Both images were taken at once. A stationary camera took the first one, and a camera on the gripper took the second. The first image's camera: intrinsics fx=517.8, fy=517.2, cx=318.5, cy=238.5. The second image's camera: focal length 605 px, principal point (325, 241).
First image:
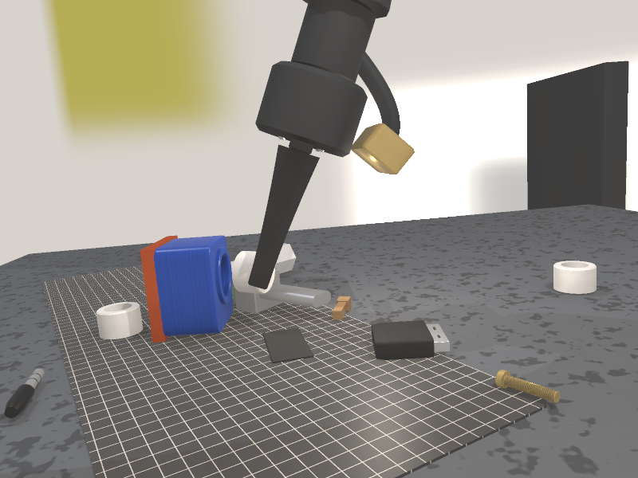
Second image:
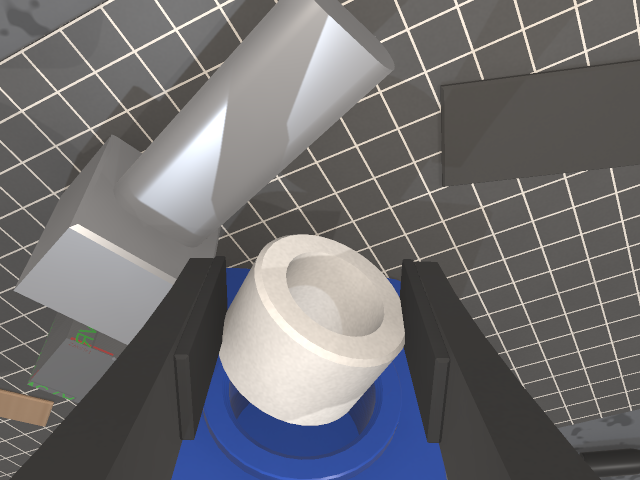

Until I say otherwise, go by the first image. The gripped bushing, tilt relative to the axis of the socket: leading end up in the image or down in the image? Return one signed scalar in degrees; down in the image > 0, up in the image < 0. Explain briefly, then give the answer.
Leading end at (243, 271)
10 mm back along its center line: (253, 272)
If it were straight, that would be at (255, 270)
The difference has a component of 1.7 px down in the image
At about 1.25 px/mm, that's 1.7 / 1.25 = 1.4 mm
Its back end leans asin(1.4 / 10) = 8° that way, so its leading end points up in the image
Answer: -8
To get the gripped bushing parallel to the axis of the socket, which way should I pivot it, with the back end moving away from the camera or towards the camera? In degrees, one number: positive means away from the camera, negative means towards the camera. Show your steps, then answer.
If it were straight, the gripped bushing would be seen about 79° from end-on
It's seen about 60° from end-on
Its back end leans 79 - 60 = 19° towards the camera, so its leading end points away from the camera
Answer: +19
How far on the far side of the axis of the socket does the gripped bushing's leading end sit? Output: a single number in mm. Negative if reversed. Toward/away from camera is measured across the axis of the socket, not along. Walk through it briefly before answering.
The first image: leading end at (243, 271), socket at (226, 275)
The second image: leading end at (291, 355), socket at (303, 383)
Let g be the gap along the axis, d the offset away from the first image's camera, and s the offset downward in the first image
s ≈ -2.5 mm
In the first image it looks 13.5 mm out along the axis: 0.98 g + 0.22 d = 13.5
In the second image it looks -3.3 mm across the axis (right is positive): -0.99 d + 0.14 s = -3.3
Solving: g = 13.1 mm, d = 3.0 mm
Answer: +3.0
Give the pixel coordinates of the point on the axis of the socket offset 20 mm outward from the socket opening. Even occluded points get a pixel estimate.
(251, 273)
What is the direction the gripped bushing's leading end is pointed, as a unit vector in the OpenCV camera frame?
[-0.92, -0.05, 0.38]
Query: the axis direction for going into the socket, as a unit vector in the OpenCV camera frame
[-1.00, 0.07, 0.04]
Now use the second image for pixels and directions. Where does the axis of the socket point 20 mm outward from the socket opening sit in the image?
(310, 329)
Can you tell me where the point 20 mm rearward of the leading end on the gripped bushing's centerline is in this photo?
(334, 294)
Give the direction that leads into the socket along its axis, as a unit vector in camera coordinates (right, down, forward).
[-0.10, 0.73, 0.68]
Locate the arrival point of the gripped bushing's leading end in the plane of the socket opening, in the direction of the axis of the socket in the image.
(288, 389)
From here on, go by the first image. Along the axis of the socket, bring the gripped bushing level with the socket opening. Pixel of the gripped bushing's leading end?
(226, 272)
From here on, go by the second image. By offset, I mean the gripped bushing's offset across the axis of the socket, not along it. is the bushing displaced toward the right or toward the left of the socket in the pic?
toward the left
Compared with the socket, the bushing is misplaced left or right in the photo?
Left
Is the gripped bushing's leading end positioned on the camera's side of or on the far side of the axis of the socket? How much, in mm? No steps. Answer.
Camera's side, 2.0 mm
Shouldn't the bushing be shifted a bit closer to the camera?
No
